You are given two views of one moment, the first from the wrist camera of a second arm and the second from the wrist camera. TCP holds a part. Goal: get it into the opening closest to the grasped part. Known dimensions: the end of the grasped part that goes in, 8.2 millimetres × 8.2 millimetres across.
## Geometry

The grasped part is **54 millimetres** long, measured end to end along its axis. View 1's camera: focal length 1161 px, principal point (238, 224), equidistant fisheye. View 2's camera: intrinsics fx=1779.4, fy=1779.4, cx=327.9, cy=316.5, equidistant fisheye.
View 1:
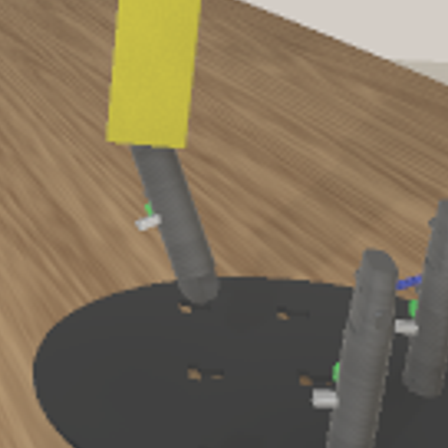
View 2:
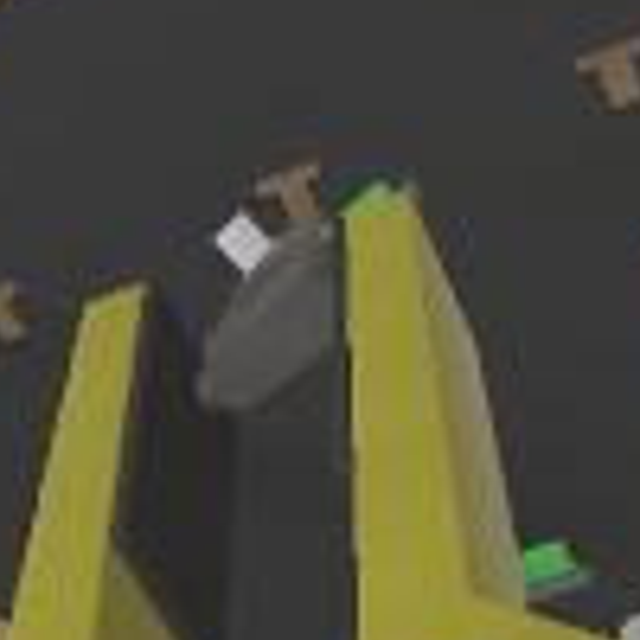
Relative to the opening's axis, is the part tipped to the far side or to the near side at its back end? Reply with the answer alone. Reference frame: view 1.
Far side
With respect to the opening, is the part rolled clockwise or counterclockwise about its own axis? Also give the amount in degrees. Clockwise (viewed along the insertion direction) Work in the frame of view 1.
18° counterclockwise
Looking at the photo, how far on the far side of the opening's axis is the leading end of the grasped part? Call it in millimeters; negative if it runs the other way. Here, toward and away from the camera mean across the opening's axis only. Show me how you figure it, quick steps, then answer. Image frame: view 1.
View 1: tip at (206, 300), opening at (206, 372)
View 2: tip at (300, 268), opening at (296, 202)
Let g be the gap along the axis, d the offset away from view 1's camera, and s the offset to the right in view 1
s ≈ -2.0 mm
In view 1 it looks 17.2 mm out along the axis: 0.9 g + 0.43 d = 17.2
In view 2 it looks 0.6 mm across the axis (right is positive): 0.95 d + 0.32 s = 0.6
Solving: g = 18.5 mm, d = 1.3 mm
=> 1.3
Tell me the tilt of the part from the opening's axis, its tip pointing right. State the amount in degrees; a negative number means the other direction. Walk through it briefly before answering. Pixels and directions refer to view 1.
Tip at (206, 300)
30 mm back along its center line: (164, 183)
If it were straight, that would be at (219, 180)
The difference has a component of 54.8 px left
At about 4.29 px/mm, that's 54.8 / 4.29 = 12.8 mm
Its back end leans asin(12.8 / 30) = 25° that way, so its tip points right
=> 25
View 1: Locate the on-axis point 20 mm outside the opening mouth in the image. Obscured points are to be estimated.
(214, 296)
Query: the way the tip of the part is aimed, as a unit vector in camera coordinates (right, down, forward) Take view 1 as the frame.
[0.32, 0.93, 0.18]
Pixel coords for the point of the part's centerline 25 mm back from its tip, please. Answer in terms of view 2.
(291, 296)
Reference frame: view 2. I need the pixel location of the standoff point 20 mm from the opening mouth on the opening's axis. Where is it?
(294, 292)
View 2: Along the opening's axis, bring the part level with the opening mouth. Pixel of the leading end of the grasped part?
(301, 186)
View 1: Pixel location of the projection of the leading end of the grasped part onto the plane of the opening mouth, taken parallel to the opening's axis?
(198, 369)
